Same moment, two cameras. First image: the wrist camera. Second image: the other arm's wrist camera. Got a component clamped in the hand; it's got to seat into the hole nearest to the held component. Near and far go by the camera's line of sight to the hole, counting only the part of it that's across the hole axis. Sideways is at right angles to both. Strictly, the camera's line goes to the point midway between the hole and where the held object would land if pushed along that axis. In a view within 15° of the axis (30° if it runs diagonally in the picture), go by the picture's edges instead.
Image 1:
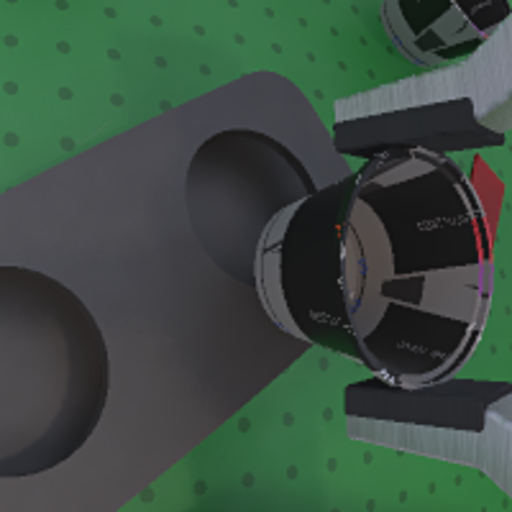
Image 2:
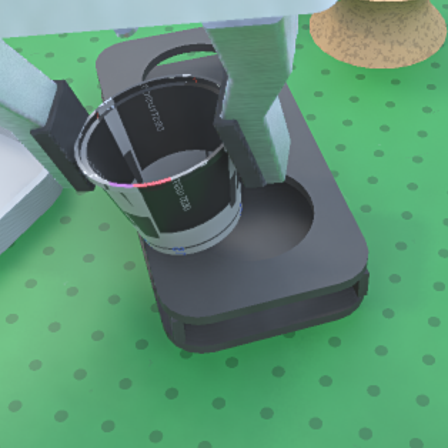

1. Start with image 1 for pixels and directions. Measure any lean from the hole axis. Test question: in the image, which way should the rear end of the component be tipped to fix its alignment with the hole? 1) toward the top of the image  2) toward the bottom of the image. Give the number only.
1

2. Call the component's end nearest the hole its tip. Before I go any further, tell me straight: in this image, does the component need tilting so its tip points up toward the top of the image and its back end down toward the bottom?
No

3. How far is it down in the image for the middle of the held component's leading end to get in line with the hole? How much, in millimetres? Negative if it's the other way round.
-17.5

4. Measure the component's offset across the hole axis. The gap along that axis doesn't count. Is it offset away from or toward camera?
Away

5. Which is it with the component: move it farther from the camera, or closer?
Move it closer to the camera, 2.5 mm.

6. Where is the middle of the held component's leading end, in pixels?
(309, 269)

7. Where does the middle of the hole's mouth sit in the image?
(259, 206)

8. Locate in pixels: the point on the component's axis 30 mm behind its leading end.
(411, 266)

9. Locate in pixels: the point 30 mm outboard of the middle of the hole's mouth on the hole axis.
(347, 158)

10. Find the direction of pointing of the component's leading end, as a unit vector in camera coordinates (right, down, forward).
[-0.42, -0.02, 0.91]

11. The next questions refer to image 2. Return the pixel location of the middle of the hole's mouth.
(250, 211)

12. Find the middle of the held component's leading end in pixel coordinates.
(191, 215)

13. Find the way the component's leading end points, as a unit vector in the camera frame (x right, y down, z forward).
[0.21, 0.70, 0.68]

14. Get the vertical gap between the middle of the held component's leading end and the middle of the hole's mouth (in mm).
3.9 mm

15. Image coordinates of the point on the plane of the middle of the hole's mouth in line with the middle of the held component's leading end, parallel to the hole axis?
(192, 224)

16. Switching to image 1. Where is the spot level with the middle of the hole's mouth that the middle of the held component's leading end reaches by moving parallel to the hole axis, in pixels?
(298, 273)

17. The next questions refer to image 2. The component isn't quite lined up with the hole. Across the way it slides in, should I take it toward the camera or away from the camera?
away

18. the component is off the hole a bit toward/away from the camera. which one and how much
toward, 3.3 mm
